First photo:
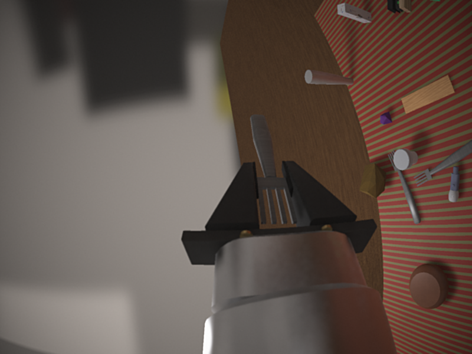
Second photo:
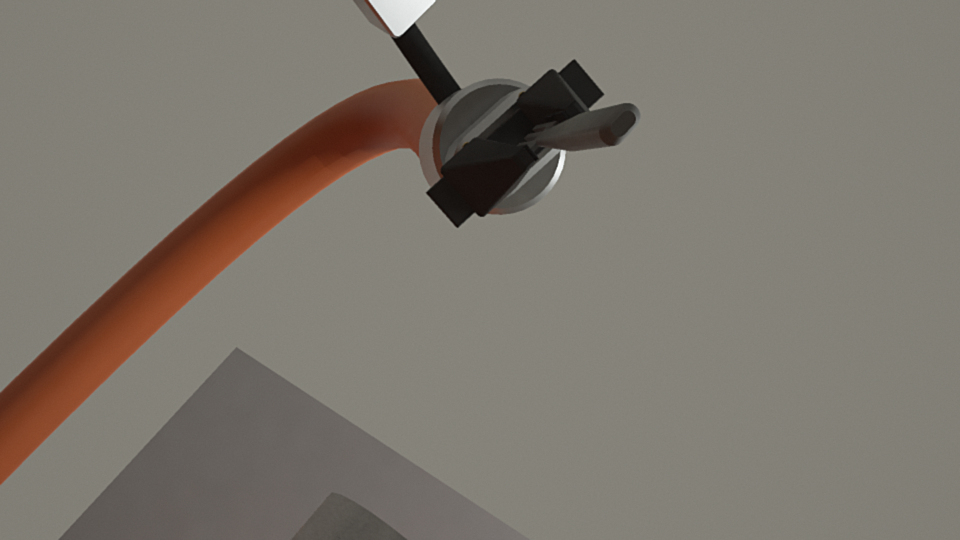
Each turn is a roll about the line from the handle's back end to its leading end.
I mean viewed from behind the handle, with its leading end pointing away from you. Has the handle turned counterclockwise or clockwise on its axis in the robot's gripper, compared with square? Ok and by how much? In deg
Clockwise, 4.1 degrees

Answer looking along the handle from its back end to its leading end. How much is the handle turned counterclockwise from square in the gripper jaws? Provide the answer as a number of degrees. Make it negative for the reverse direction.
-4.1

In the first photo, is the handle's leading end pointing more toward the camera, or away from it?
Away
